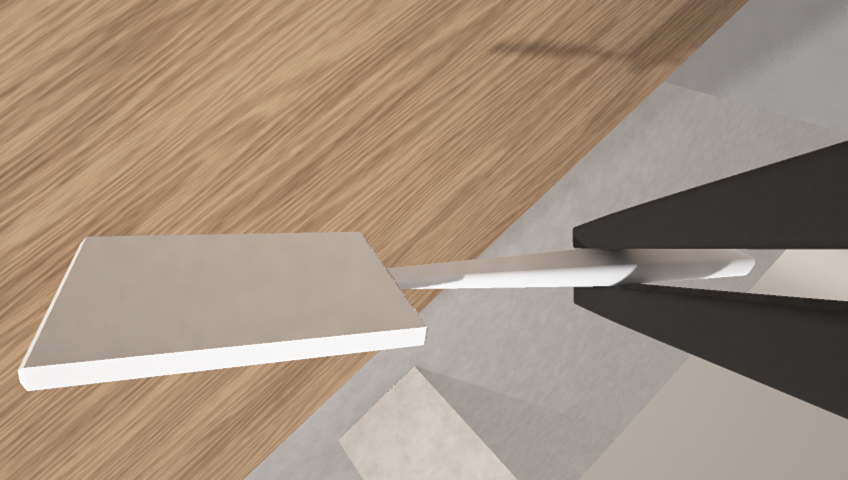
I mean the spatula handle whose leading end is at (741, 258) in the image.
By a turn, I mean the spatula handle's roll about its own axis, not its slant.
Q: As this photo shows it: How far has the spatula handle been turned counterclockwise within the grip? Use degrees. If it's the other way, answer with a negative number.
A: -24
